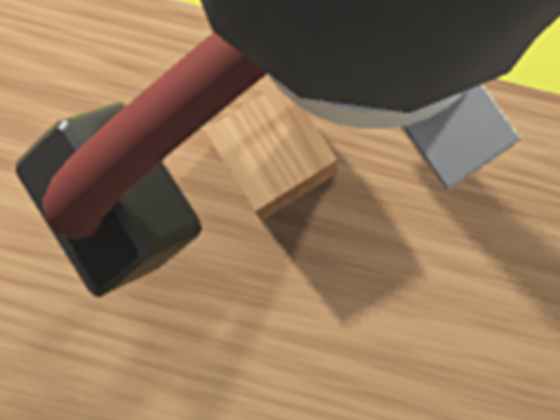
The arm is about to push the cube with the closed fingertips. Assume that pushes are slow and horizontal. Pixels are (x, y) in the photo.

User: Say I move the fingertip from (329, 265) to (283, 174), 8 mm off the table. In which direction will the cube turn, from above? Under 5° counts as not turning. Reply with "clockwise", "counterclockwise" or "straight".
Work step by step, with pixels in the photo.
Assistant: In the photo, it goes mostly up.
The center of mass is at (273, 152).
The push's line passes through the center of mass.
Pushing up, through the center of mass, slides it with almost no turn.
Answer: straight
